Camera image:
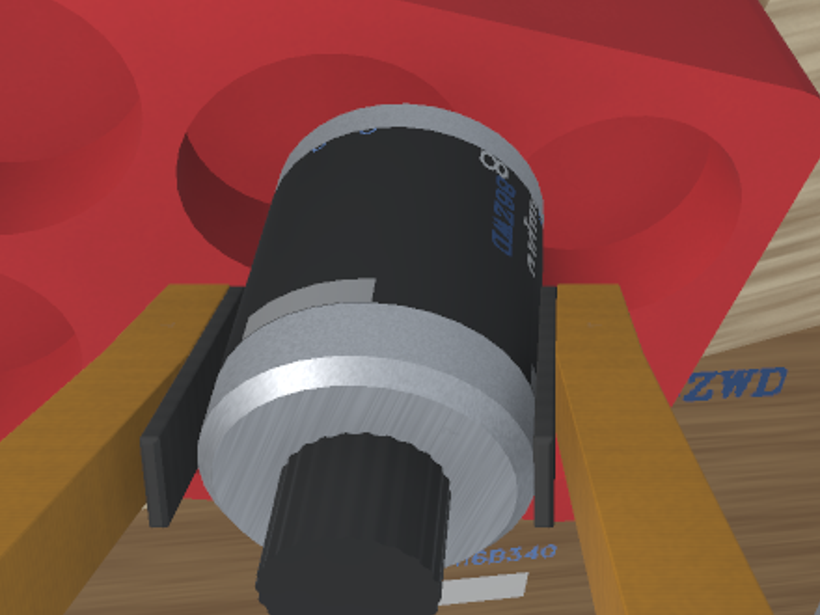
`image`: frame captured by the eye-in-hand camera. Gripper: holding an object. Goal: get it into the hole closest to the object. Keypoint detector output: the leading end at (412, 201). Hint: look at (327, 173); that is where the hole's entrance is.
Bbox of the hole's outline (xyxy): [176, 54, 469, 279]
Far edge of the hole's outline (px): (341, 277)
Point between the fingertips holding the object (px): (395, 322)
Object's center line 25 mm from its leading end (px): (390, 338)
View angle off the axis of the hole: 39°
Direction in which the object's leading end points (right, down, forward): [0.00, -0.57, 0.82]
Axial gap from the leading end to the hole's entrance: 0.70 cm
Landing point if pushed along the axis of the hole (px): (407, 169)
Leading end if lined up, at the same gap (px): (329, 206)
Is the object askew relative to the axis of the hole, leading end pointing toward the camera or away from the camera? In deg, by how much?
0°
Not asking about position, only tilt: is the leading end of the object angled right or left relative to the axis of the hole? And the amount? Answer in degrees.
12° right
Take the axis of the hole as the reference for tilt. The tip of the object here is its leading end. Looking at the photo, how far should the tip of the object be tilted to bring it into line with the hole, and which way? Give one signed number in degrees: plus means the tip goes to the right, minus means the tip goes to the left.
-12°
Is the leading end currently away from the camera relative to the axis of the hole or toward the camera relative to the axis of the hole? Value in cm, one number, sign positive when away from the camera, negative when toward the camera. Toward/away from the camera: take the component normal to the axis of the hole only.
0.11
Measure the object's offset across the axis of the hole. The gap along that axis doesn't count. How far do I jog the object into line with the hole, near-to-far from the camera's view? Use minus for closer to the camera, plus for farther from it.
-1.1 mm
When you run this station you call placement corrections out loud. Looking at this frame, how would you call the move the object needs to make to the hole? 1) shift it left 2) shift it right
1
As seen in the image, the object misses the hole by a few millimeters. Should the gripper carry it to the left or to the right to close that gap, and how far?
To the left, 11.1 mm
